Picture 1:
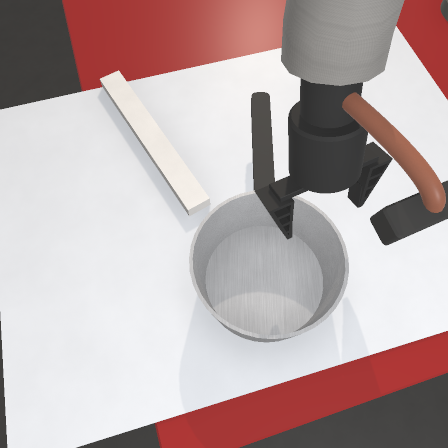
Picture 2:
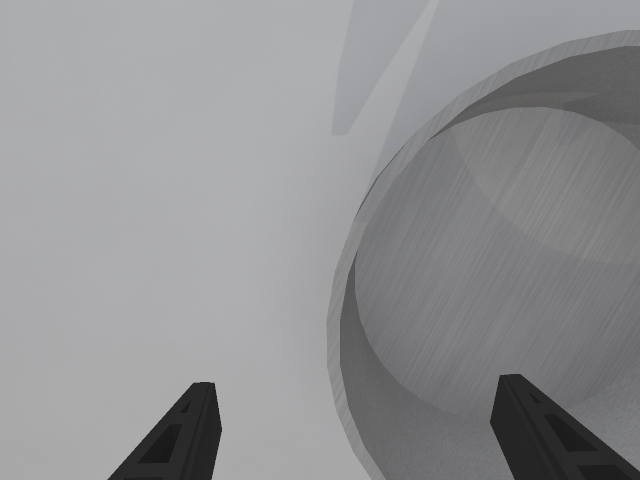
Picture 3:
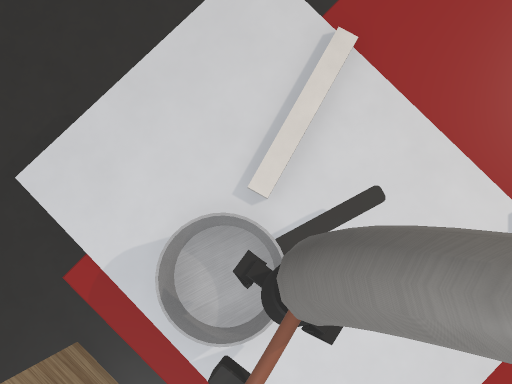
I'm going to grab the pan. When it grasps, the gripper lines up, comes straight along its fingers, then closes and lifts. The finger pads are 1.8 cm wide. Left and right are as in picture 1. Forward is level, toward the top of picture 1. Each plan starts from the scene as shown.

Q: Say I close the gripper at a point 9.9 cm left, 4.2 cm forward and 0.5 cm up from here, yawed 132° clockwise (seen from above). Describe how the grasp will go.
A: The fingers miss it, and close on air.

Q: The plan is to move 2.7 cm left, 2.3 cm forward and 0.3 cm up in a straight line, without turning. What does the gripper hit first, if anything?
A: Nothing

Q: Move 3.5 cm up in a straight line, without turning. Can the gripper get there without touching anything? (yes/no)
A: yes

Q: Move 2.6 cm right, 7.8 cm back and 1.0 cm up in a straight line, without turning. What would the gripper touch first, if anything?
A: Nothing
